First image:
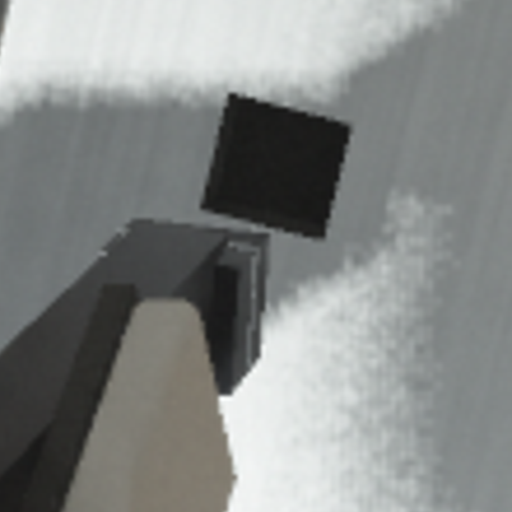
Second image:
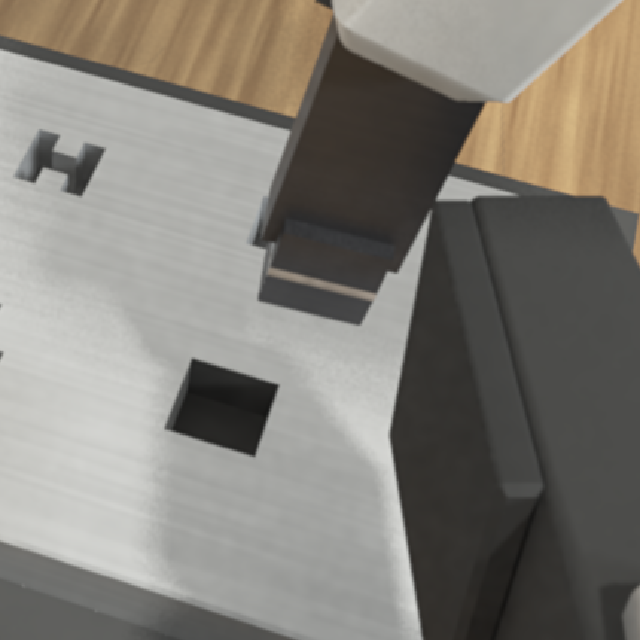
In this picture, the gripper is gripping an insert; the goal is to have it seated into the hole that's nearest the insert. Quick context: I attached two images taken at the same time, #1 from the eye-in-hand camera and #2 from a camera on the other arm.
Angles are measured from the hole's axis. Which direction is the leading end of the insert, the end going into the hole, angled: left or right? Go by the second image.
left

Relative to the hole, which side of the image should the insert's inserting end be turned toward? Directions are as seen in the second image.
Right

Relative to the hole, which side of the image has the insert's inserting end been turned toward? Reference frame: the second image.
Left

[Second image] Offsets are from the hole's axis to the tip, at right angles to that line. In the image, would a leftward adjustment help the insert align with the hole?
Yes

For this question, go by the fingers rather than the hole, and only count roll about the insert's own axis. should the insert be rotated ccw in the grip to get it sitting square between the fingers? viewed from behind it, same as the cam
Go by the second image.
yes

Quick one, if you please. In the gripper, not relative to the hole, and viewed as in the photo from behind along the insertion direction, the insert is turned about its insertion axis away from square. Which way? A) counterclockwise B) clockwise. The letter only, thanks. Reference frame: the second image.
B

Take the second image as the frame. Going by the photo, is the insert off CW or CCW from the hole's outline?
It's off 8° CCW.

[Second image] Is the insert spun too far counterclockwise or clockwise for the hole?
Counterclockwise
